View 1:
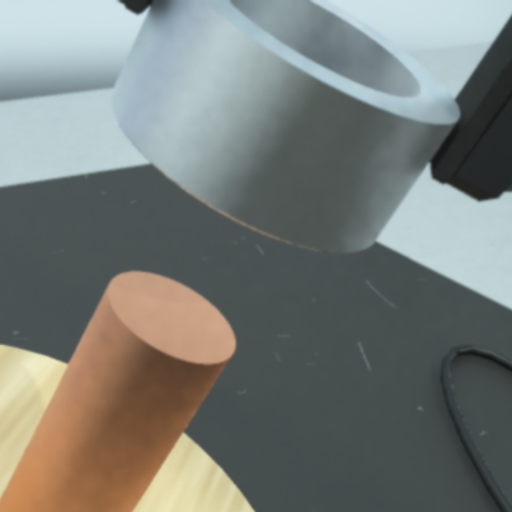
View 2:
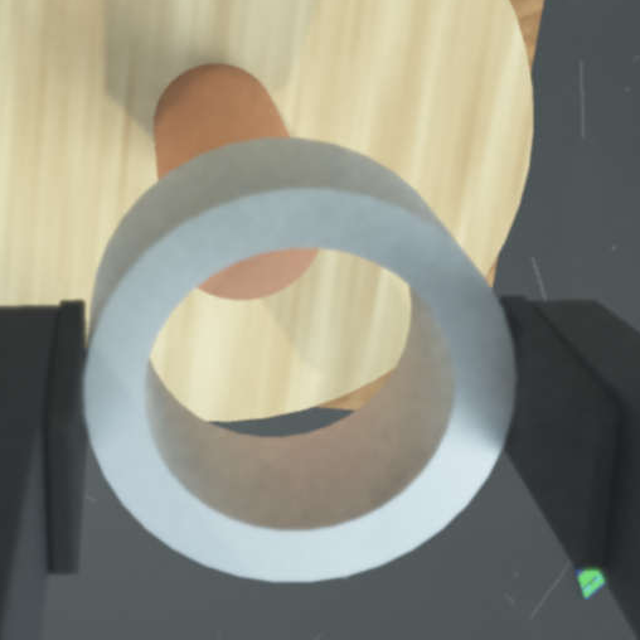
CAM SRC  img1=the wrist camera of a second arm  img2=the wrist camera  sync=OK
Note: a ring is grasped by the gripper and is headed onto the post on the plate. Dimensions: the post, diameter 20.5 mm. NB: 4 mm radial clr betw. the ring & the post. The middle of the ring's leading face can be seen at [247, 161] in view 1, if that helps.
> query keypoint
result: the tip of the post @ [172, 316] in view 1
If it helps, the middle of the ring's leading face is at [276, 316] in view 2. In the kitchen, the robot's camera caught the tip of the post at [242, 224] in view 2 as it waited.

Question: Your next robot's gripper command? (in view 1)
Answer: It's lined up and straight, so push it straight on.
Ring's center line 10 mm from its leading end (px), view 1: [285, 93]
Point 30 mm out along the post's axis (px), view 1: [275, 134]
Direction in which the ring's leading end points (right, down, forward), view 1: [-0.42, 0.71, 0.57]
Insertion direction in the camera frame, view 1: [-0.42, 0.71, 0.57]
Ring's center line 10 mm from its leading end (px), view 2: [288, 356]
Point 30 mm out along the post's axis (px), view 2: [269, 319]
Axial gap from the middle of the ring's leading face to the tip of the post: 24.4 mm
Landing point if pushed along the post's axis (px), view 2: [253, 239]
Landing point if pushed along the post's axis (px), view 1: [166, 305]

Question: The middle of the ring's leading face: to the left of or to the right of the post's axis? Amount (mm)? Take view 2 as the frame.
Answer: 0.8 mm right

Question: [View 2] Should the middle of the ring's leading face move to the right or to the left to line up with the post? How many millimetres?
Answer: 0.8 mm left

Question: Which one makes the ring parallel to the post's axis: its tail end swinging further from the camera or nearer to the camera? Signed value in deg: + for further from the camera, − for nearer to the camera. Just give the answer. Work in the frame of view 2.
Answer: 0
